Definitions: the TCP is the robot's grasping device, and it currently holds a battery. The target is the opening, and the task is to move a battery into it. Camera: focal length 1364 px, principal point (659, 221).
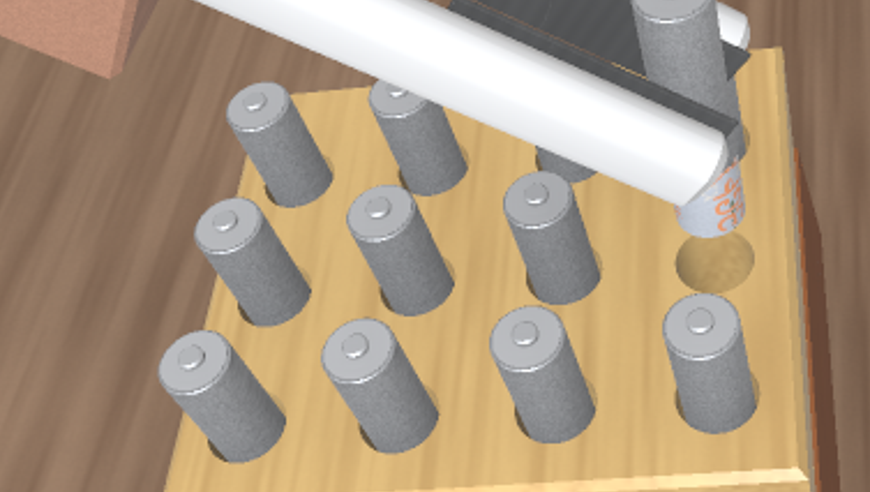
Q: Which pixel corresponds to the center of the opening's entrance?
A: (714, 260)

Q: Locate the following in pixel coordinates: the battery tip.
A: (710, 211)

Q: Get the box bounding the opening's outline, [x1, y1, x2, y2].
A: [675, 228, 754, 293]

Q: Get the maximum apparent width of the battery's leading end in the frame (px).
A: 67 px

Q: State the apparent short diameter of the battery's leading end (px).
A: 52 px

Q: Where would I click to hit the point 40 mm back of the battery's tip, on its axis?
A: (676, 14)

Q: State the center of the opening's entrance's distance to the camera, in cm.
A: 21.0 cm

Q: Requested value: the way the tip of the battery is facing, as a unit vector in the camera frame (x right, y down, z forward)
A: [0.14, 0.62, 0.77]

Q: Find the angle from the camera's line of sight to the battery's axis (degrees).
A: 39°

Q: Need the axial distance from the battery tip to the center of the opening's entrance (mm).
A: 9.1 mm

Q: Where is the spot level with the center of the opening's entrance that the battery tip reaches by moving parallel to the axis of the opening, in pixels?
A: (717, 246)

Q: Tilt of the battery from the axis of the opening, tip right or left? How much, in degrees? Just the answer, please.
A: Left, 1°

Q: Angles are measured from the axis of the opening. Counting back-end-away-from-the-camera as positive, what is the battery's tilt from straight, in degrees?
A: 2 degrees

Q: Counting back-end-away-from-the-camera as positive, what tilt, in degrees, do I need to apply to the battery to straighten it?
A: -2 degrees

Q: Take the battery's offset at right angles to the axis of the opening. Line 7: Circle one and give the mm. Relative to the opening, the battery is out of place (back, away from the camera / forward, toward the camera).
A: Back, away from the camera, 2.5 mm

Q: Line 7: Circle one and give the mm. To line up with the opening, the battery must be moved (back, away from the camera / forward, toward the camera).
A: Forward, toward the camera, 2.5 mm

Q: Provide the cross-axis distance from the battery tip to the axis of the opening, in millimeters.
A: 2.6 mm
